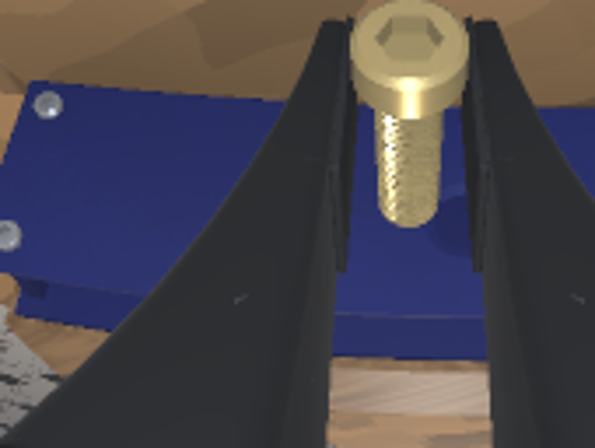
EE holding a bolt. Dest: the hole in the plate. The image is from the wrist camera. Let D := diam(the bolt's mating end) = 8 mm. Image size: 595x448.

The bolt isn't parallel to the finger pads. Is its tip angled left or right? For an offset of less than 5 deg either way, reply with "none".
none
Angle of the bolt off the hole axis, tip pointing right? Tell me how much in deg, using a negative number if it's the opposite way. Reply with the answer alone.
0
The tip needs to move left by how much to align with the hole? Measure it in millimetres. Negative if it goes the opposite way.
-8
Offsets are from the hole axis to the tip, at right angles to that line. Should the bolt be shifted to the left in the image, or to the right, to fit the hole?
It should be shifted to the right.
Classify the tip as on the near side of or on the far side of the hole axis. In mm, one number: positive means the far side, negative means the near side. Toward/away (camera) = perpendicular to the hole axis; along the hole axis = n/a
-4
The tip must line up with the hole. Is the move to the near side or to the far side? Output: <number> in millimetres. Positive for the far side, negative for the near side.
4
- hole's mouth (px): [465, 219]
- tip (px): [408, 202]
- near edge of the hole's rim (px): [464, 247]
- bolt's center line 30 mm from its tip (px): [409, 66]
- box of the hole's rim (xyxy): [433, 192, 496, 247]
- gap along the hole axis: 11 mm
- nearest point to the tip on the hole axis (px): [469, 182]
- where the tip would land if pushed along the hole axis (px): [408, 238]
